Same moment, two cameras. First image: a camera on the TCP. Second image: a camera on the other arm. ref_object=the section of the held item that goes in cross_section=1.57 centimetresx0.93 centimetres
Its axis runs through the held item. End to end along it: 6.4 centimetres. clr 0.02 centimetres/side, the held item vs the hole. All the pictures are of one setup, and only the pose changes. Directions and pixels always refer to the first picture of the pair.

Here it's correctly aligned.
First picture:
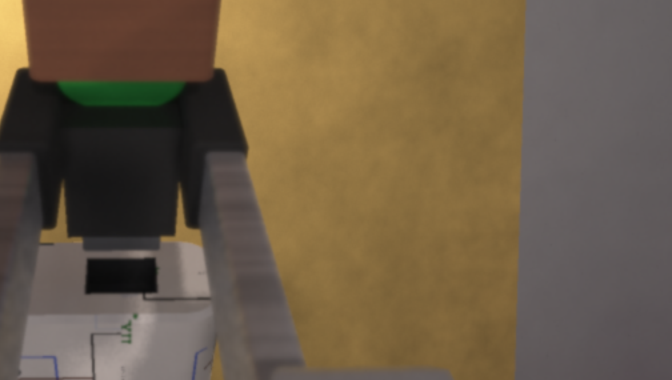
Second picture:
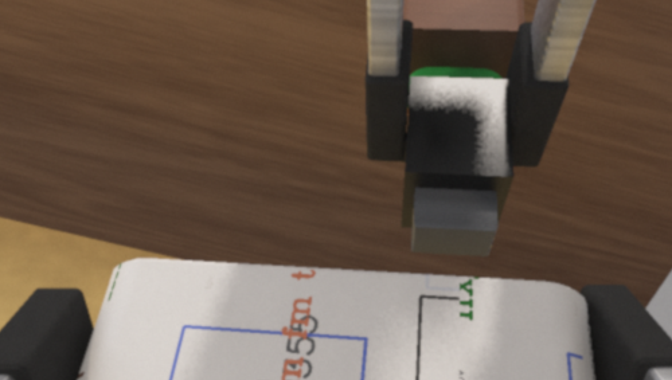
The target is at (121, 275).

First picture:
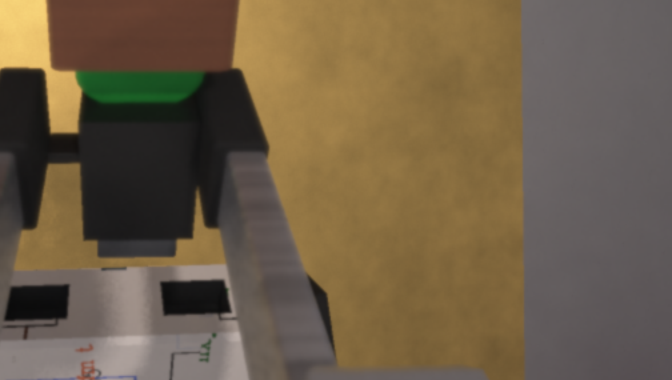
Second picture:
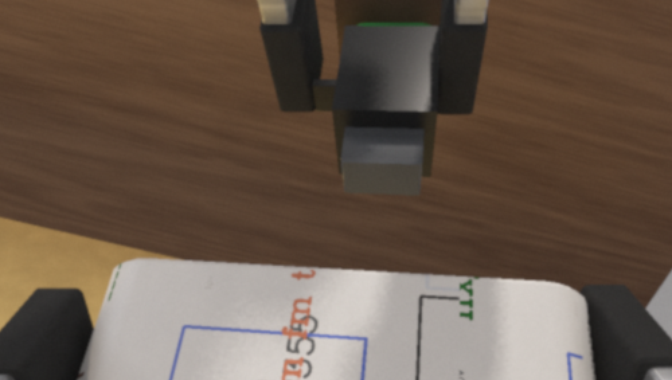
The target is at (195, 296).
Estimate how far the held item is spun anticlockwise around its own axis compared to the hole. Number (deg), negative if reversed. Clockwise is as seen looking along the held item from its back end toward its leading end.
-1
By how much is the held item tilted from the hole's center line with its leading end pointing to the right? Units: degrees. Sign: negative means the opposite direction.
0
